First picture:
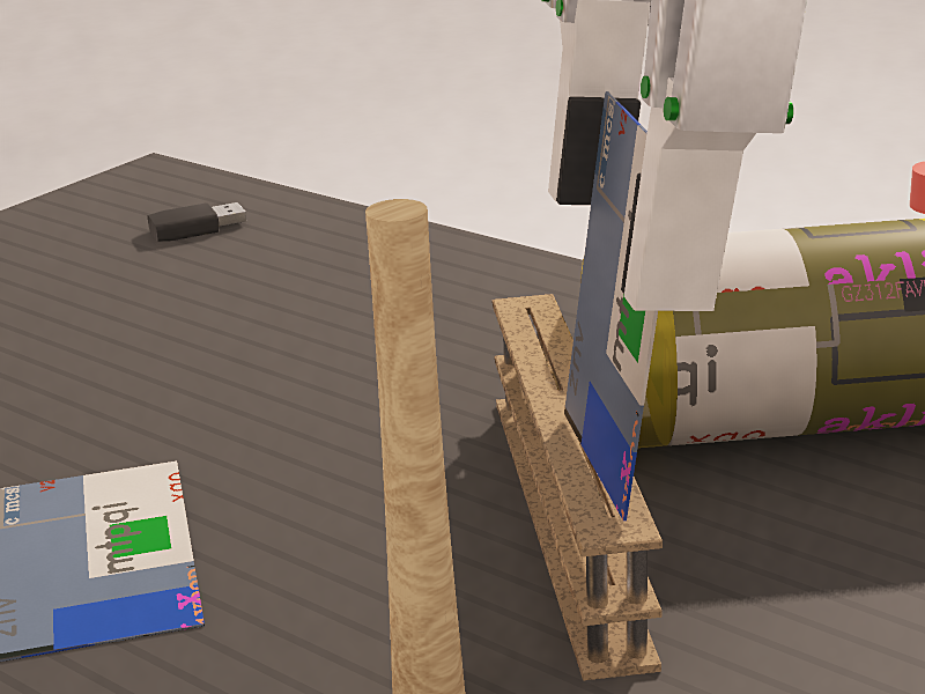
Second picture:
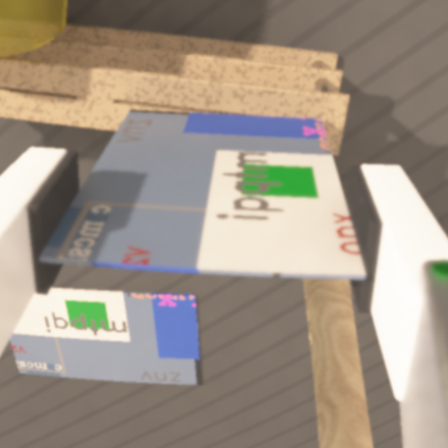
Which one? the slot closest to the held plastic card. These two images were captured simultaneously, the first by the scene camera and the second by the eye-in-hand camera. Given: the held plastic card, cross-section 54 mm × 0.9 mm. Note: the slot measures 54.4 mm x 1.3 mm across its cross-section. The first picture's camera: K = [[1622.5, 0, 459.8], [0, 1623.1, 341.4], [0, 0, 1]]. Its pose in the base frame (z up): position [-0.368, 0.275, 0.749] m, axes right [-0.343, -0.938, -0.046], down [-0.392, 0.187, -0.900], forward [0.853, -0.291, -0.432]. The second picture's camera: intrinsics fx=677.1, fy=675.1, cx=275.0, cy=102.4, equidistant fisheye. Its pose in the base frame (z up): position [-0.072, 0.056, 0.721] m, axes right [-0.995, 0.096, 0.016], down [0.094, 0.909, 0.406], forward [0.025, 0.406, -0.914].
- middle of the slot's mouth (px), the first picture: (588, 459)
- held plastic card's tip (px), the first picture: (593, 464)
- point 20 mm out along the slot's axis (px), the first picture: (587, 387)
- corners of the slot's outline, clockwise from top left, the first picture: (566, 410), (571, 410), (613, 514), (608, 514)
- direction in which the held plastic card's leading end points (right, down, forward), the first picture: [-0.09, 0.91, 0.41]
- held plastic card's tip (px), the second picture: (225, 115)
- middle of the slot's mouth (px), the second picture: (208, 112)
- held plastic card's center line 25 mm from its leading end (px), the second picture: (220, 145)
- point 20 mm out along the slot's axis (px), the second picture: (202, 144)
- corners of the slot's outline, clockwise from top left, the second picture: (117, 99), (300, 120), (299, 124), (116, 103)
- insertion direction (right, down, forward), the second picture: [-0.02, -0.41, 0.91]
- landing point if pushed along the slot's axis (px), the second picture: (225, 113)
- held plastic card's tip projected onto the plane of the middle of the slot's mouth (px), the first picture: (593, 469)

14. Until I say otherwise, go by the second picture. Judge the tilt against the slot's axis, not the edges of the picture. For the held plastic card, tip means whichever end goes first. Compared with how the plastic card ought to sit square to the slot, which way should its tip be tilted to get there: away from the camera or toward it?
Toward it

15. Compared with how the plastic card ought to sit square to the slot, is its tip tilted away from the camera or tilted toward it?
Away from the camera

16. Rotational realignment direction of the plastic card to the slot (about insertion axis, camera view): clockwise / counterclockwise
clockwise

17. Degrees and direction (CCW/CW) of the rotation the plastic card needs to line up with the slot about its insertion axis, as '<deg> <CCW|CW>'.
4 CW
